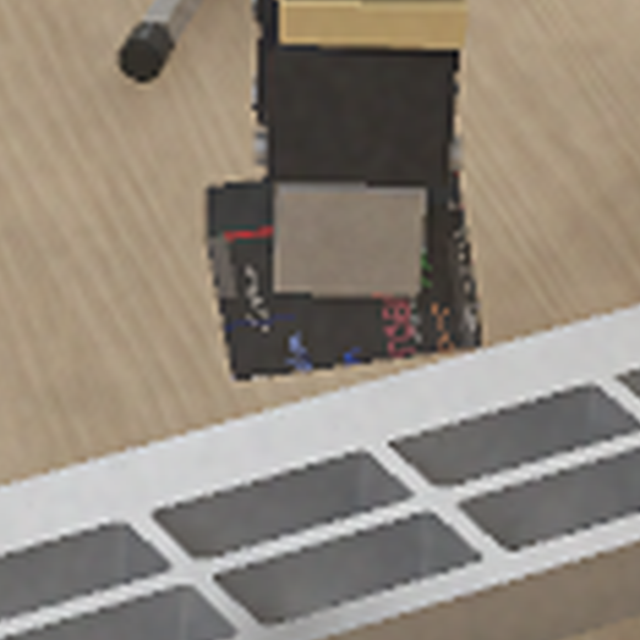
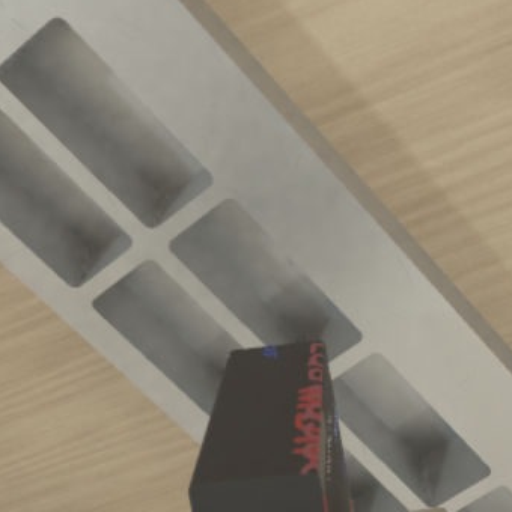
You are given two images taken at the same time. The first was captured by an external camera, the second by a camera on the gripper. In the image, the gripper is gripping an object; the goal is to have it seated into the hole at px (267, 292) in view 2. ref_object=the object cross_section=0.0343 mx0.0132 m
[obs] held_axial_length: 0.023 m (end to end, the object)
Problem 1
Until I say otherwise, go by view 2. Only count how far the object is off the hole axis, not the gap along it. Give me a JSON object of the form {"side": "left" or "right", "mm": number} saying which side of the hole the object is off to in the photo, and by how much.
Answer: {"side": "right", "mm": 4.9}
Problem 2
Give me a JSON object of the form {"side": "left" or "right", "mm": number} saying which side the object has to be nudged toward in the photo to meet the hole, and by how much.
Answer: {"side": "left", "mm": 4.9}
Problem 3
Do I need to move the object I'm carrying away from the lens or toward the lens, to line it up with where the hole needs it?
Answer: I need to move it toward the lens.
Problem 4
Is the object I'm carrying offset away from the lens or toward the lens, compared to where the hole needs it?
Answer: It's offset away from the lens.
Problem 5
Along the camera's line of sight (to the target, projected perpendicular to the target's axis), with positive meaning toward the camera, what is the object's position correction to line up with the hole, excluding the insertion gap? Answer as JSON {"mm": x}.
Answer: {"mm": 8.5}
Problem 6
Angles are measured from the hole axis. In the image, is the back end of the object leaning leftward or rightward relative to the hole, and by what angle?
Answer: Leftward, 4°
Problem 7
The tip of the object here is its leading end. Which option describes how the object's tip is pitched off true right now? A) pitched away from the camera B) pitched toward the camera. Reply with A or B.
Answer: A
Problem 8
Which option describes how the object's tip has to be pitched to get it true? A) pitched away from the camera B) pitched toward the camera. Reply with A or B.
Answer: B
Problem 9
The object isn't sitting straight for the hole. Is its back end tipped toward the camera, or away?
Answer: Toward
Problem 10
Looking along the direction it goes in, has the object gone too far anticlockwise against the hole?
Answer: No
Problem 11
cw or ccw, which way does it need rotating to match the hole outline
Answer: ccw
